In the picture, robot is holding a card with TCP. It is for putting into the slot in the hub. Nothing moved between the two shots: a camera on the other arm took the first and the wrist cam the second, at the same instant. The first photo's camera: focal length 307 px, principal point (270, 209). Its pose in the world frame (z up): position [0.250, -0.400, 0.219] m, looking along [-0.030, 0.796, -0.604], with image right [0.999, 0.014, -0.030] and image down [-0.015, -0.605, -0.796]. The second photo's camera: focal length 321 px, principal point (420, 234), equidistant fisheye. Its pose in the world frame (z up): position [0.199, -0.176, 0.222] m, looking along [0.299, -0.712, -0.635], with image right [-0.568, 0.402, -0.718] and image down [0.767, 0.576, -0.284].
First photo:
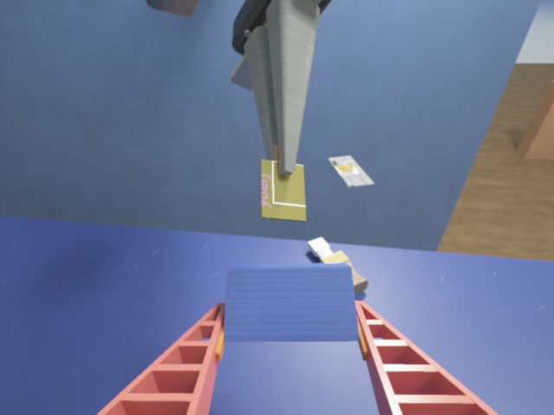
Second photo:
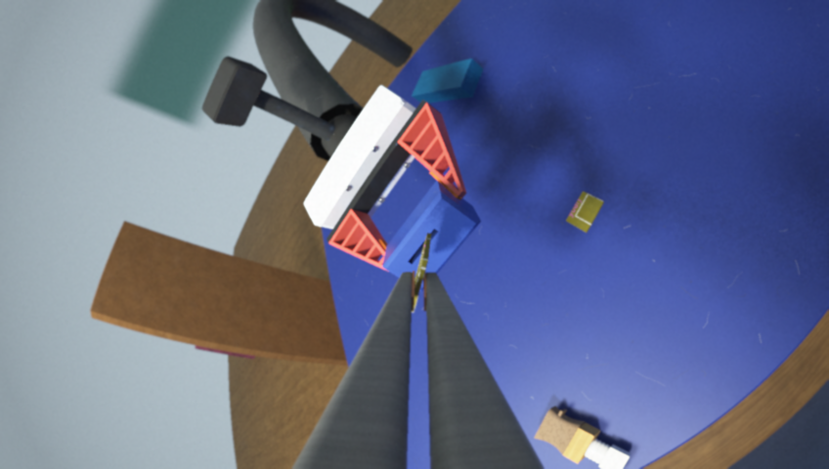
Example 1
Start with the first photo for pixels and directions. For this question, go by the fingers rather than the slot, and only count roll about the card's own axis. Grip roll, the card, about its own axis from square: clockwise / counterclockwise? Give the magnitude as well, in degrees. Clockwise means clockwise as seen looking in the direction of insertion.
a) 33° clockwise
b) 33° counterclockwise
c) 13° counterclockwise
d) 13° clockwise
d

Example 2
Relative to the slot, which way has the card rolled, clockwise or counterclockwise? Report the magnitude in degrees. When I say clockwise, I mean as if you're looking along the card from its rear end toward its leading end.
23° counterclockwise

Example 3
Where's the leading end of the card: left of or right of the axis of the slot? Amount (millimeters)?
4.6 mm left

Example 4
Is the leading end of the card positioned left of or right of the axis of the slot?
Left

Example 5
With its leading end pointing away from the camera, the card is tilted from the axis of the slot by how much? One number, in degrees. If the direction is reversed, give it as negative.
+5

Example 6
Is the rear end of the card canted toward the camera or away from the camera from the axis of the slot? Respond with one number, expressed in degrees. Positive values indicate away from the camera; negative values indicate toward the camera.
-5

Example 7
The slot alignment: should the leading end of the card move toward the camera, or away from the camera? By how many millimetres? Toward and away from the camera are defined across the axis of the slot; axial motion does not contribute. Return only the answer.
3.5 mm away
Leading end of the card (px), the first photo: (283, 219)
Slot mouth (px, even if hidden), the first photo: (294, 268)
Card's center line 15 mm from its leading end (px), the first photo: (282, 192)
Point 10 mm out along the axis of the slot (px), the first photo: (293, 248)
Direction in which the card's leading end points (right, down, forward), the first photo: [0.01, 0.95, -0.32]
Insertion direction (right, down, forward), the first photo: [0.00, 0.91, -0.40]
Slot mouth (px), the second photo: (422, 246)
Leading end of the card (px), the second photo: (423, 255)
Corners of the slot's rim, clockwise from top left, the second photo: (434, 228), (438, 231), (412, 264), (407, 261)
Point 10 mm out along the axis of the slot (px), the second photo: (423, 254)
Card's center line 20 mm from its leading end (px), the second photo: (420, 273)
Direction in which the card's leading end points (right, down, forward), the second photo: [0.07, -0.31, 0.95]
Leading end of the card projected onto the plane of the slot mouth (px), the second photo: (422, 237)
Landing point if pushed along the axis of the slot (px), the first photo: (284, 266)

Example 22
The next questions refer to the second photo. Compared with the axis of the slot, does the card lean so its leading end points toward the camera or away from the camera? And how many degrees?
3° away

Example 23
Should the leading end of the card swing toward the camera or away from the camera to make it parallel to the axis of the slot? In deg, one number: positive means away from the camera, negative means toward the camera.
-3
